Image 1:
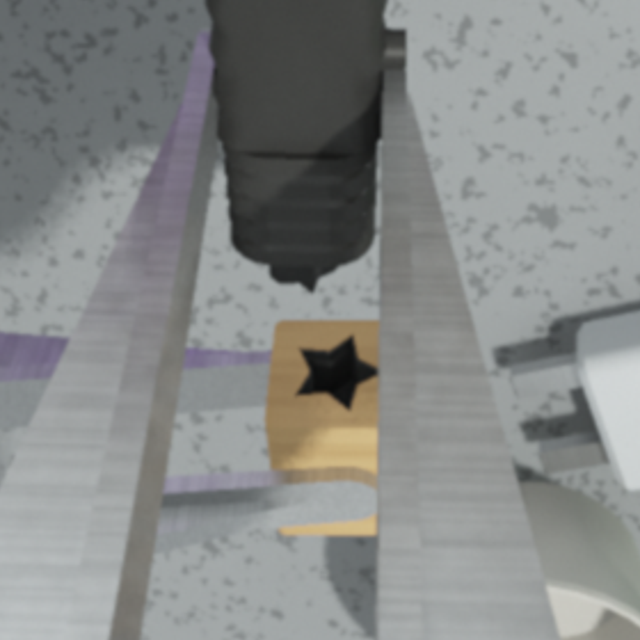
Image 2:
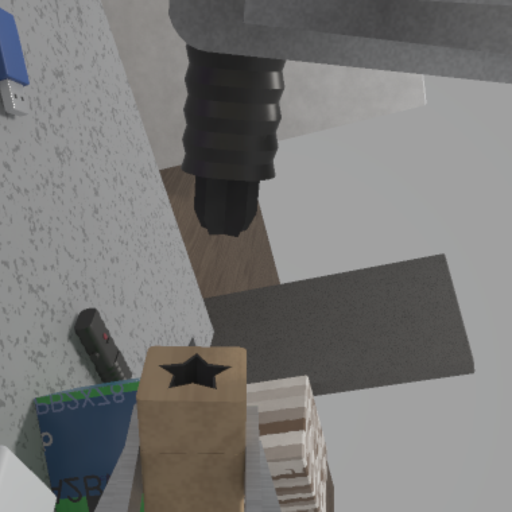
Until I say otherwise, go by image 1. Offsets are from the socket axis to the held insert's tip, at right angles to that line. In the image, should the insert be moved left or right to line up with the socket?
Right
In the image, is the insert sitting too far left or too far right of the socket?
Left
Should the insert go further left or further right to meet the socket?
right
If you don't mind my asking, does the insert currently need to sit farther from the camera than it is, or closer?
farther
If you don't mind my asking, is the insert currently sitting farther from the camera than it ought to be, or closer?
closer
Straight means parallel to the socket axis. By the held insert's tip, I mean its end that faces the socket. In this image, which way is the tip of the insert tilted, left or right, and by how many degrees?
Left, 2 degrees
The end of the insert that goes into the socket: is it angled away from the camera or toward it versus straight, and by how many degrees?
Away from the camera, 4°
